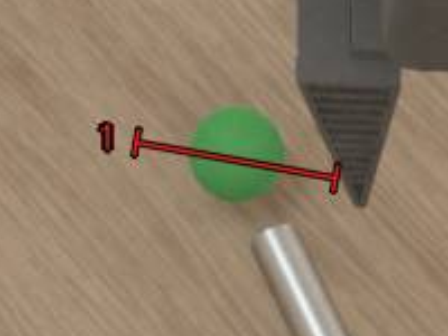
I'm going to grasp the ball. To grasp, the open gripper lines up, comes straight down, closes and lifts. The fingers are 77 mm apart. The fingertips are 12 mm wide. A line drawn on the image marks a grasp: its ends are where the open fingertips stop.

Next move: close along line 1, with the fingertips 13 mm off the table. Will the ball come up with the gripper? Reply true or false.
true
